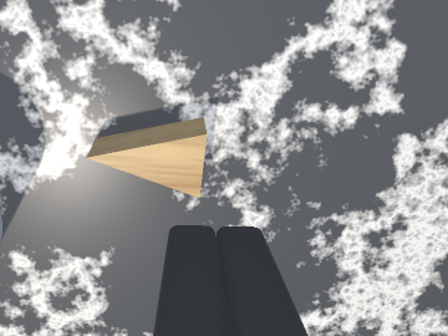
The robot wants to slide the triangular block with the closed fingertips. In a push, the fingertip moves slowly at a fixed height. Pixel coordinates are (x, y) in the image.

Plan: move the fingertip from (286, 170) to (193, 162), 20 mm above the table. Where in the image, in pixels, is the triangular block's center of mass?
(165, 153)

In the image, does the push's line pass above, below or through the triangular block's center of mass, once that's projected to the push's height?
Through it

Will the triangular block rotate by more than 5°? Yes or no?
No
